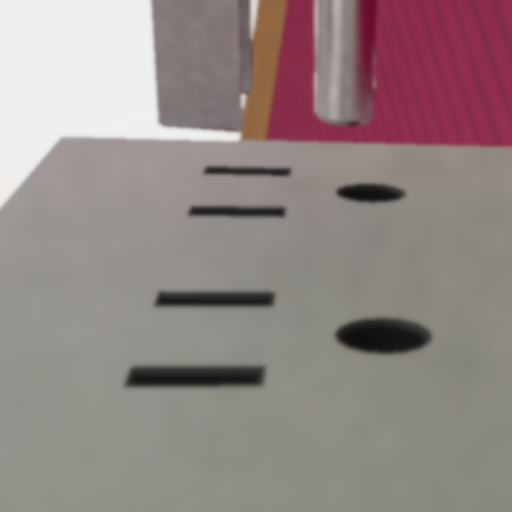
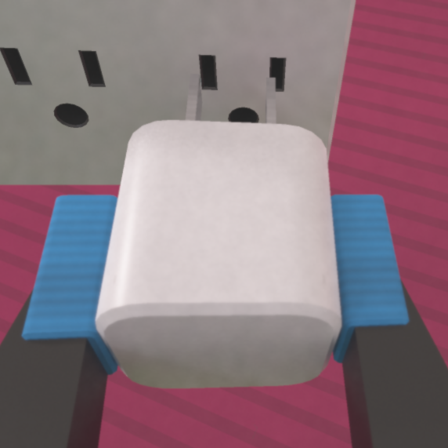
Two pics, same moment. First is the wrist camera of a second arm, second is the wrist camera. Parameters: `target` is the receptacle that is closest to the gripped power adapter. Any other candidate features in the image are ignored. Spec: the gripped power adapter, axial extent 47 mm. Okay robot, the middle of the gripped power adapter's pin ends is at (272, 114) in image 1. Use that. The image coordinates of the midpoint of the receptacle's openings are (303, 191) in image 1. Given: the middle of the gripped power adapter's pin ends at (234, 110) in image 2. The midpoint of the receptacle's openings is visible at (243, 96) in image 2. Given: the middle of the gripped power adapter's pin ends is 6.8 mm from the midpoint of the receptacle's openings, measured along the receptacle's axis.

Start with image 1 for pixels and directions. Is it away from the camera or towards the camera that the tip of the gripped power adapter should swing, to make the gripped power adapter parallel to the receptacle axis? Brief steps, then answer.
If it were straight, the gripped power adapter would be seen about 78° from end-on
It's seen about 76° from end-on
Its tail end leans 78 - 76 = 2° towards the camera, so its tip points away from the camera
So: towards
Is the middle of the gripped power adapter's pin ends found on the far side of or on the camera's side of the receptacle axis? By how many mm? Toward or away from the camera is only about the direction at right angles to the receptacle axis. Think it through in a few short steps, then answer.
Image 1: tip at (272, 114), receptacle at (303, 191)
Image 2: tip at (234, 110), receptacle at (243, 96)
Let g be the gap along the axis, d the offset away from image 1's camera, and s the offset to the right in image 1
s ≈ -2.3 mm
In image 1 it looks 6.1 mm out along the axis: 0.96 g + 0.27 d = 6.1
In image 2 it looks -1.7 mm across the axis (right is positive): 1.0 d + 0.04 s = -1.7
Solving: g = 6.8 mm, d = -1.6 mm
So: 1.6 mm to the camera's side
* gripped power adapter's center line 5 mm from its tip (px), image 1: (271, 50)
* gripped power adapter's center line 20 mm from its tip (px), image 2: (231, 197)
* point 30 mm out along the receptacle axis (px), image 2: (245, 218)
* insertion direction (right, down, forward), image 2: [-0.10, -0.81, 0.58]
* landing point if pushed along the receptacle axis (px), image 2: (234, 86)
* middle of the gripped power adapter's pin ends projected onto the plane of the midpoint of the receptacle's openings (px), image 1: (276, 196)
